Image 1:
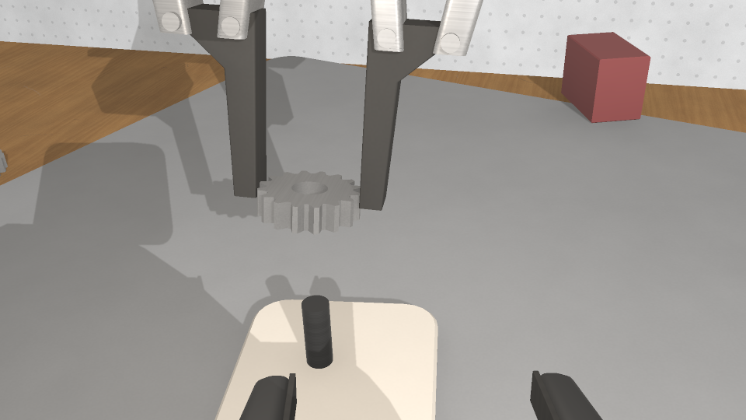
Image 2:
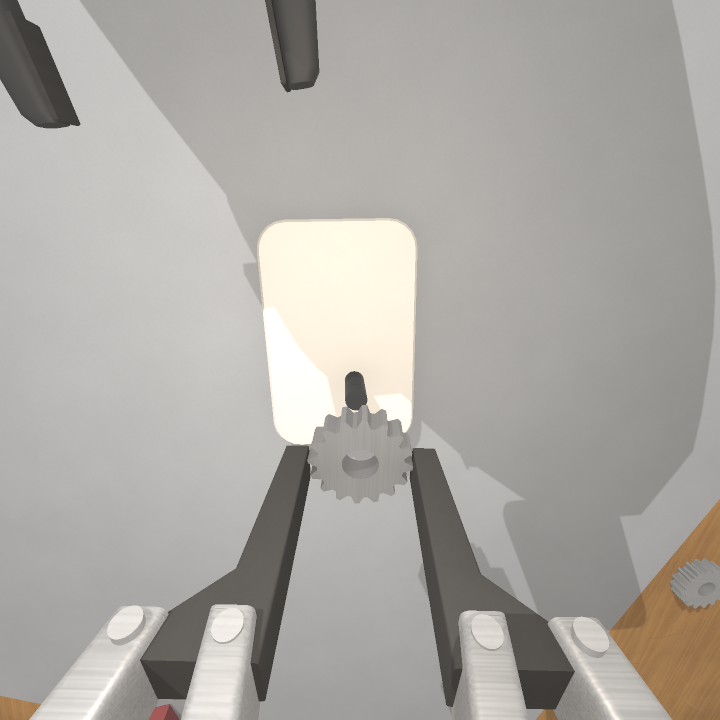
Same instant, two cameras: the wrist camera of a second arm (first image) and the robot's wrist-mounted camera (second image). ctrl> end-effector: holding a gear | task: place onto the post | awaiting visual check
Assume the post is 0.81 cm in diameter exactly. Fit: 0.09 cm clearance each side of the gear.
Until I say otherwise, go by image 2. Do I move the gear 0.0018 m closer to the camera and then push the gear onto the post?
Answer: Not yet. Tilt the gear's tail end 4° right and 8° closer to the camera, pivoting on its leading end. Then make that move, and slide it straight on.
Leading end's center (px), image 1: (309, 213)
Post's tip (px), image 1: (315, 303)
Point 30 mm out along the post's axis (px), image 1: (307, 214)
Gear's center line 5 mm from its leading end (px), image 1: (309, 196)
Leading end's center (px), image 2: (360, 446)
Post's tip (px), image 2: (356, 400)
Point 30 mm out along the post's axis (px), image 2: (360, 442)
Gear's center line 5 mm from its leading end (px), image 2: (360, 458)
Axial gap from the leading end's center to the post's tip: 0.0294 m
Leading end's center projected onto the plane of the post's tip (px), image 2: (356, 404)
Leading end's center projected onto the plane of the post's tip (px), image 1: (316, 299)
